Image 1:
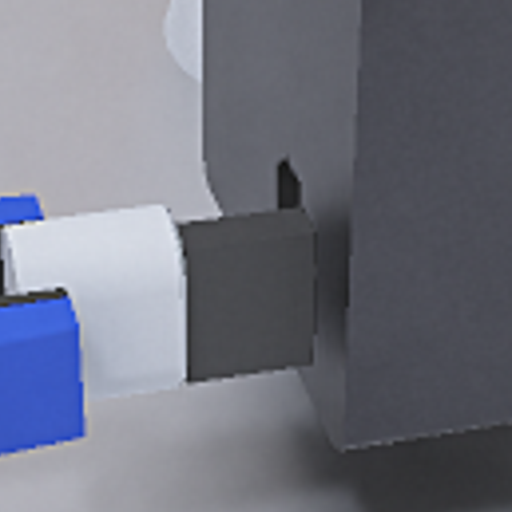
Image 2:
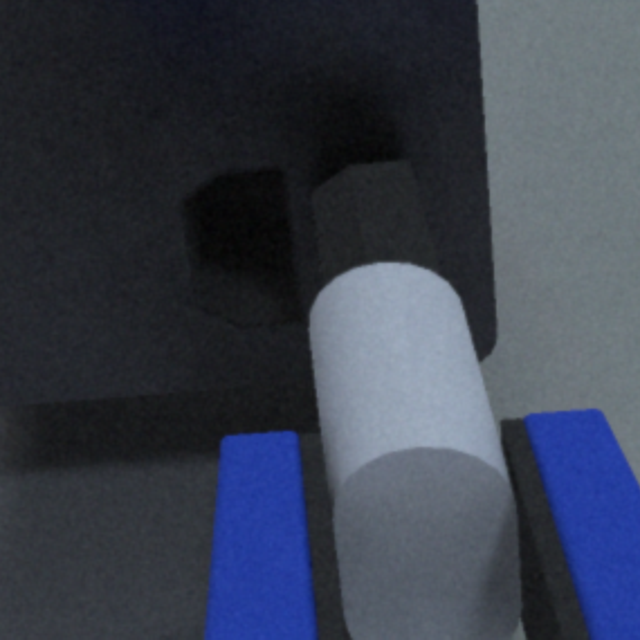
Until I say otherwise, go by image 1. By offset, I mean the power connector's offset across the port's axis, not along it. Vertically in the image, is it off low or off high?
Low

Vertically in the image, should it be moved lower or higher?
Higher

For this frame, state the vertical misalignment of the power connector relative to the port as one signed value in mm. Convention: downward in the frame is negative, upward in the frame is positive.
-5.4 mm

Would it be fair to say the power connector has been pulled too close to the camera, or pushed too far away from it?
pulled
